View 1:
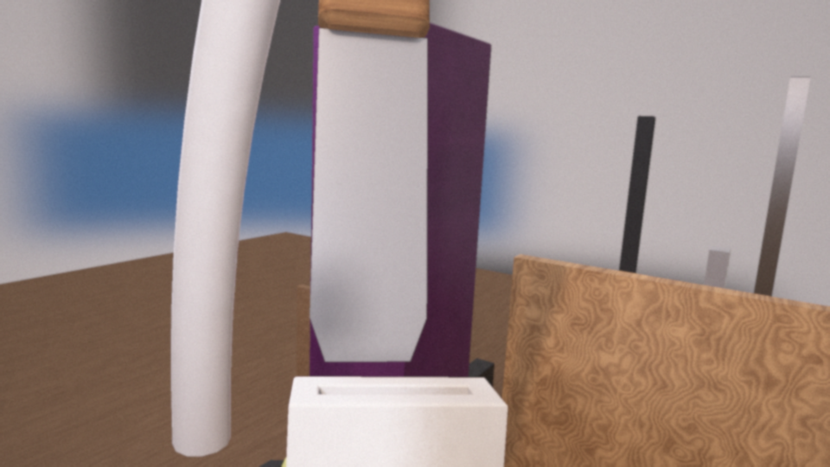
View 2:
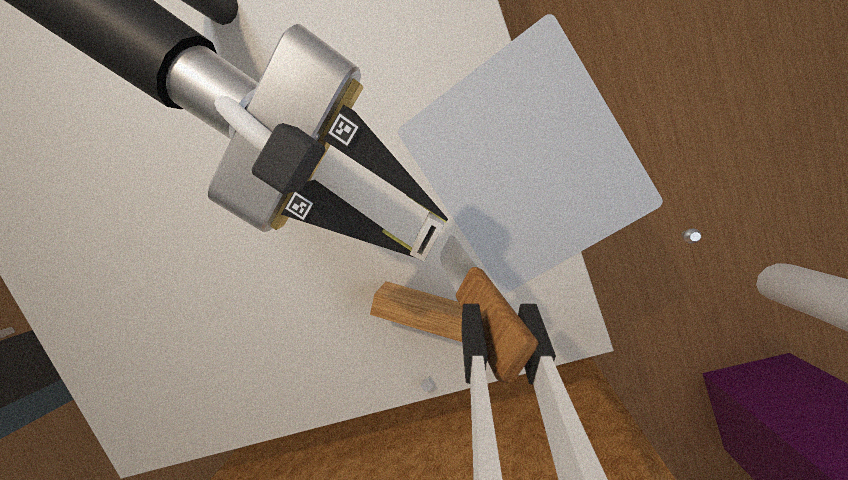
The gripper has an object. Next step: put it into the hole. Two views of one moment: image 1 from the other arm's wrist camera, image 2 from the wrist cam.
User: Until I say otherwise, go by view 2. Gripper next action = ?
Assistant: Swing the object's tail end 12° left and 5° up in the image, pivoting on its tip. Shift the object 14.3 mm left and 3.2 mm up in the image. Then slide it straight in.
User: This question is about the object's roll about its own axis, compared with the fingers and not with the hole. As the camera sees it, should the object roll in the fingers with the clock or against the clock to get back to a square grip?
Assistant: against the clock
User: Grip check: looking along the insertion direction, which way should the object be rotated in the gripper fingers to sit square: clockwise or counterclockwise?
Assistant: Counterclockwise
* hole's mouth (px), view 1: (396, 389)
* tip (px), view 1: (368, 361)
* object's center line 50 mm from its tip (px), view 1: (372, 103)
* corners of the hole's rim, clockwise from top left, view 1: (319, 384), (468, 385), (474, 394), (318, 394)
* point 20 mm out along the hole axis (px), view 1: (403, 266)
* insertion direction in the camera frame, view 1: [-0.05, 1.00, 0.07]
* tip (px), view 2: (445, 244)
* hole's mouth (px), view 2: (426, 240)
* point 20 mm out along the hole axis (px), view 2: (425, 247)
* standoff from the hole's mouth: 0.3 mm
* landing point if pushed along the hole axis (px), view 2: (445, 244)
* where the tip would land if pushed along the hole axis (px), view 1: (367, 362)
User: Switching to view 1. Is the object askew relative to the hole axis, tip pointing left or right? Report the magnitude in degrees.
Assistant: right, 2°
